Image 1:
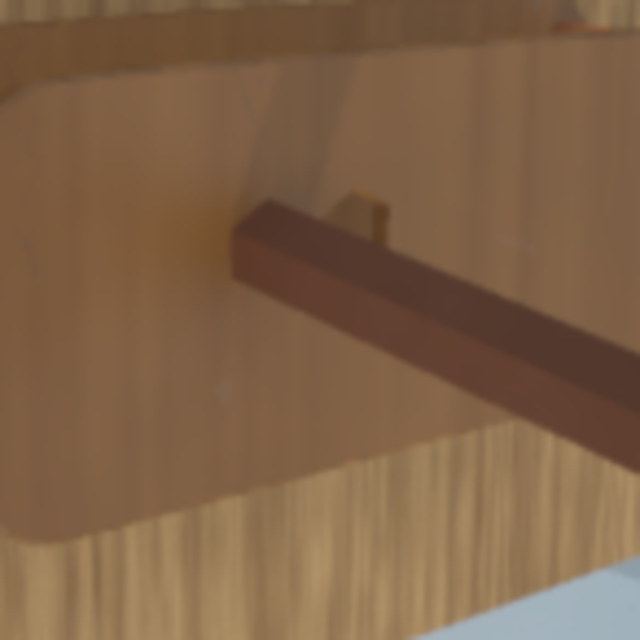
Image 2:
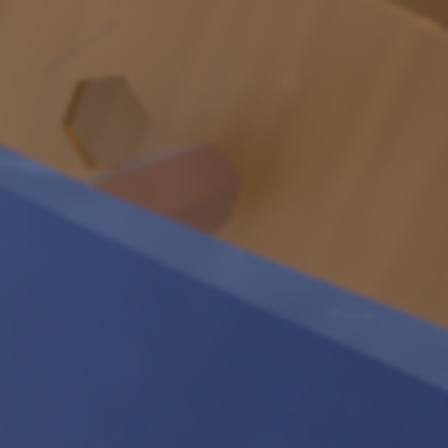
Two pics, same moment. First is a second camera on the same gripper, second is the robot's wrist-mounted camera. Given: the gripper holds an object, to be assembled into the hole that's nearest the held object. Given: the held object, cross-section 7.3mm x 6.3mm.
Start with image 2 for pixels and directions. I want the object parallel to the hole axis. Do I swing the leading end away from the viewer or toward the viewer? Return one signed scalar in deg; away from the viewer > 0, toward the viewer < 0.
-9
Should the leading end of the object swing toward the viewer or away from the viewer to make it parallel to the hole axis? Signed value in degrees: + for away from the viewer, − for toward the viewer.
-9
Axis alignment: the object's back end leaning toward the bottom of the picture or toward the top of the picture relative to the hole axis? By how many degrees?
2 deg down
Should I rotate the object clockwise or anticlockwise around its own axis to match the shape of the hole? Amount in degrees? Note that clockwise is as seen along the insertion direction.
5 deg clockwise
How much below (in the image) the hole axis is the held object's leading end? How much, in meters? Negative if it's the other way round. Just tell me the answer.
0.006
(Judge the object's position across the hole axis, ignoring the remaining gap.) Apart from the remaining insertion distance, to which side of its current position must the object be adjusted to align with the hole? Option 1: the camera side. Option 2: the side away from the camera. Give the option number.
2
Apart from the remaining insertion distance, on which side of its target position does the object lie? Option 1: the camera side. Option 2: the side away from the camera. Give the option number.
1
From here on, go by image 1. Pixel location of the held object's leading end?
[268, 246]
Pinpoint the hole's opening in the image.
[355, 238]
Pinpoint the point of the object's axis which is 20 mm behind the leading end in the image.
[438, 323]
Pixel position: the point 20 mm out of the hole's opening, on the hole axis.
[559, 285]
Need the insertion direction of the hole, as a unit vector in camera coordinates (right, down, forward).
[-0.72, -0.22, 0.66]
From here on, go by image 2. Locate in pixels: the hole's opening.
[105, 122]
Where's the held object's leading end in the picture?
[199, 186]
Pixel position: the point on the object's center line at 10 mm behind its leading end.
[164, 201]
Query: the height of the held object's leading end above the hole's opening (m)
0.001
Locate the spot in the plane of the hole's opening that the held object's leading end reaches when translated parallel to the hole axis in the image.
[203, 185]
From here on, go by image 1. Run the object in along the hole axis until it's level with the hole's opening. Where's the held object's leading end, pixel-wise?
[261, 244]
